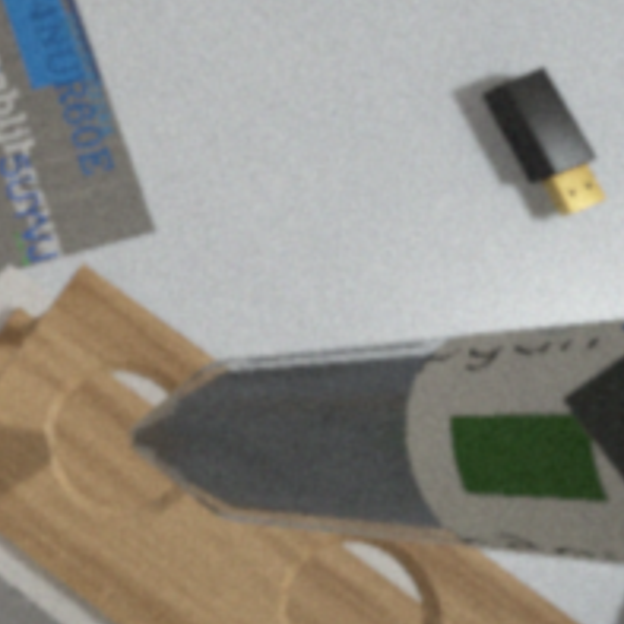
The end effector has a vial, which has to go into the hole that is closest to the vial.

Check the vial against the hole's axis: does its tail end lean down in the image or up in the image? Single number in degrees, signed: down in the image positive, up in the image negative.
2

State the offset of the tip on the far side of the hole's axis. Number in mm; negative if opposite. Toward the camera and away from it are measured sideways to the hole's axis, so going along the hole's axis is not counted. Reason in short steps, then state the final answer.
Tip at (143, 438), hole at (123, 439)
Gap along the axis ≈ 10.6 mm
Pushed straight in, it lands at (124, 439)
Its miss has a component of 0.5 px away from the camera
Scale that way ≈ 5.02 px/mm
Offset = 0.5 / 5.02 = 0.1 mm
Answer: 0.1

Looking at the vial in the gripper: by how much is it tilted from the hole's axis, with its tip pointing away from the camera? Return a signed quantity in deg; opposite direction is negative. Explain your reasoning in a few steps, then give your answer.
Tip at (143, 438)
50 mm back along its center line: (378, 439)
If it were straight, that would be at (271, 433)
The difference has a component of 116.5 px away from the camera
At about 7.21 px/mm, that's 116.5 / 7.21 = 16.2 mm
Its tail end leans asin(16.2 / 50) = 19° that way, so its tip points toward the camera
Answer: -19
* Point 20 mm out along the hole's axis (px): (160, 437)
